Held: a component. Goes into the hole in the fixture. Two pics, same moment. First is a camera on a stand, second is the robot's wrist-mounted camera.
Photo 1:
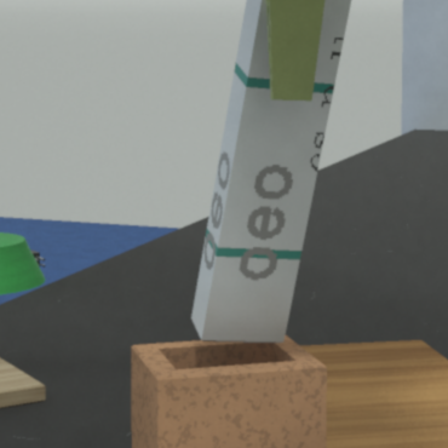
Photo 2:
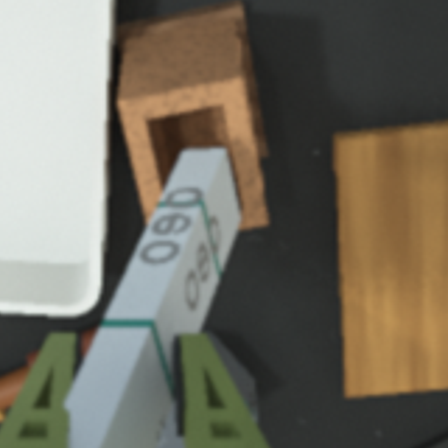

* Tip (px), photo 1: (236, 332)
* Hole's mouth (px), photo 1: (226, 354)
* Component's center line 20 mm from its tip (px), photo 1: (254, 238)
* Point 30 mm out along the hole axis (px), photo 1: (226, 196)
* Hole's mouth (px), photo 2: (195, 165)
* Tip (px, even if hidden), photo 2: (213, 183)
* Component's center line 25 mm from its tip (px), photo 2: (180, 261)
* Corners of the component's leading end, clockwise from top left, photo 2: (187, 151), (223, 149), (238, 215), (203, 216)
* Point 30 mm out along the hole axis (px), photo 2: (196, 240)
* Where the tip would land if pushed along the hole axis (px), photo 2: (212, 176)
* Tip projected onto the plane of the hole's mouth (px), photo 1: (236, 349)
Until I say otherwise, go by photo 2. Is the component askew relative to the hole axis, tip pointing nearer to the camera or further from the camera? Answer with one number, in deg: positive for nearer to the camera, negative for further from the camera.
+8
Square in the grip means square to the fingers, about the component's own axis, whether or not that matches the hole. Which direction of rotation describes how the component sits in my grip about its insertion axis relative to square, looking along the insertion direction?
Counterclockwise
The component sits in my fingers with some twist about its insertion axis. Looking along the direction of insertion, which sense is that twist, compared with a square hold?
Counterclockwise
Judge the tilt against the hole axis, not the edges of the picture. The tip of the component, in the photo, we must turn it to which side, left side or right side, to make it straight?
left
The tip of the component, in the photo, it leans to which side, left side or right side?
right
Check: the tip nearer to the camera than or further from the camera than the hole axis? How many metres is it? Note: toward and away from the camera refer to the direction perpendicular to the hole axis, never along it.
0.0024 m further
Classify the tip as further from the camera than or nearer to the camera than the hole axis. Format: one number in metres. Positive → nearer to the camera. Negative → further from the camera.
-0.0024
